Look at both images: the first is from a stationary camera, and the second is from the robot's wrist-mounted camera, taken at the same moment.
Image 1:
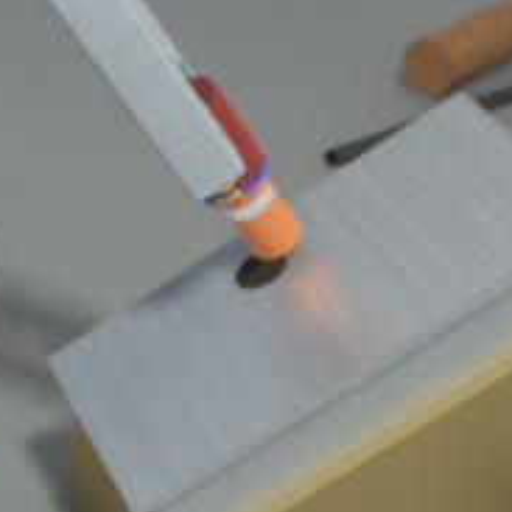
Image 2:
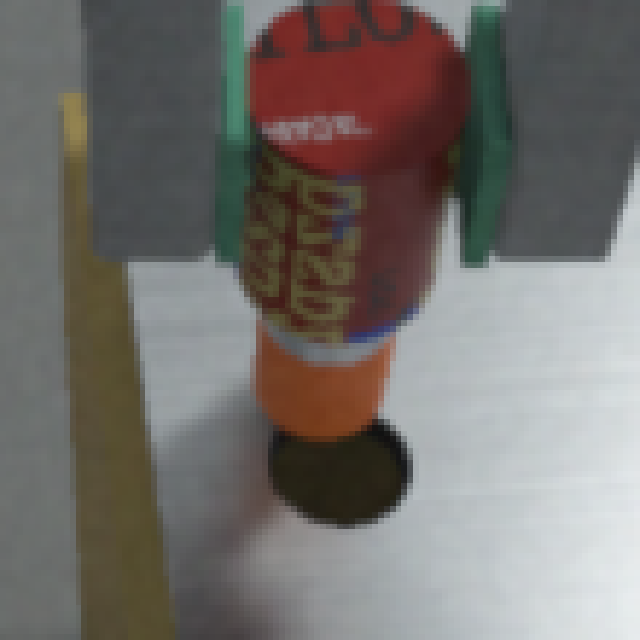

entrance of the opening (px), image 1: [260, 269]
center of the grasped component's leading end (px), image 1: [278, 241]
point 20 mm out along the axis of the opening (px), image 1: [223, 205]
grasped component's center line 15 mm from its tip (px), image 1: [245, 195]
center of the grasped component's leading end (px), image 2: [319, 383]
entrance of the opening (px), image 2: [339, 464]
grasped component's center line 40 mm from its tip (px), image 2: [354, 105]
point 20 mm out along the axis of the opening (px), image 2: [364, 328]
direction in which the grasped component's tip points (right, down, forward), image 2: [0.00, 0.57, 0.82]
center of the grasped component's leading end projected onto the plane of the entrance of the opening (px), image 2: [316, 402]
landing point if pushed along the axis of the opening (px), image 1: [283, 251]
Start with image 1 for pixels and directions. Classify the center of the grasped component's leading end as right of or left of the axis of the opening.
right
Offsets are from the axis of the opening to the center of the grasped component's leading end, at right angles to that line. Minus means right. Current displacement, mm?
-6.2 mm
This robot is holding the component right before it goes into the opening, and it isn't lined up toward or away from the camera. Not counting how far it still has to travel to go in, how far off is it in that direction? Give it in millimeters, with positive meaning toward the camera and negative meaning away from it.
-1.5 mm
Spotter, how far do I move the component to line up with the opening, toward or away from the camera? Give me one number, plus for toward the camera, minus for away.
+1.5 mm
